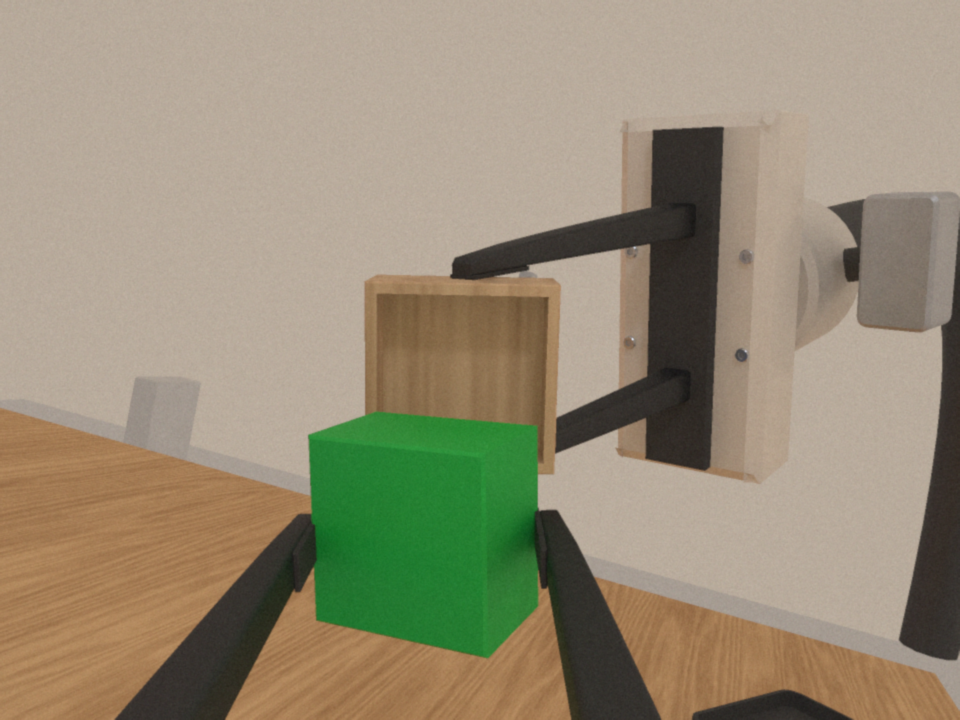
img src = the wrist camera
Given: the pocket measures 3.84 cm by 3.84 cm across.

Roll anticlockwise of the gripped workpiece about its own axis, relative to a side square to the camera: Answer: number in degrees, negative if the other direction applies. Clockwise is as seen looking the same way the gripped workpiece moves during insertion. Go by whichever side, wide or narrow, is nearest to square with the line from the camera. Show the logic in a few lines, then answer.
Across its leading end, its midline runs from [454, 420] to [457, 587]
Square to the camera, that would run from [412, 431] to [501, 580]
So it's rolled about 34° clockwise
Answer: -34
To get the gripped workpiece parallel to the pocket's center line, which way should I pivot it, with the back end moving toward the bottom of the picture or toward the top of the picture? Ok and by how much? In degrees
1° down
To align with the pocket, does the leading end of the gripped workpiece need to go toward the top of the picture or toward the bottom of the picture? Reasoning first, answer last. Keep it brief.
Leading end at [456, 505], pocket at [461, 379]
Gap along the axis ≈ 17.9 mm
Pushed straight in, it lands at [458, 479]
Its miss has a component of 99.5 px toward the bottom of the picture
Scale that way ≈ 4.26 px/mm
Offset = 99.5 / 4.26 = 23.4 mm
Answer: Up
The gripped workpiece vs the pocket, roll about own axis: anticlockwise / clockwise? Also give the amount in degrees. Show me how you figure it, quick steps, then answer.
Across its leading end, its midline runs from [454, 420] to [457, 587]
Matched to the pocket, that would run from [457, 420] to [454, 586]
So it's rolled about 2° anticlockwise
Answer: 2° anticlockwise
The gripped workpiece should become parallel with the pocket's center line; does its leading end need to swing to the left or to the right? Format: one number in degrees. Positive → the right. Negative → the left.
-25
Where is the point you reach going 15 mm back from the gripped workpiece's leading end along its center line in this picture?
[420, 526]
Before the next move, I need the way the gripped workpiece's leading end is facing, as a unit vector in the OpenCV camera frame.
[0.43, -0.13, 0.89]
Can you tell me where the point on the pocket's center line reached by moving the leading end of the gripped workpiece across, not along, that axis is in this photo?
[458, 396]
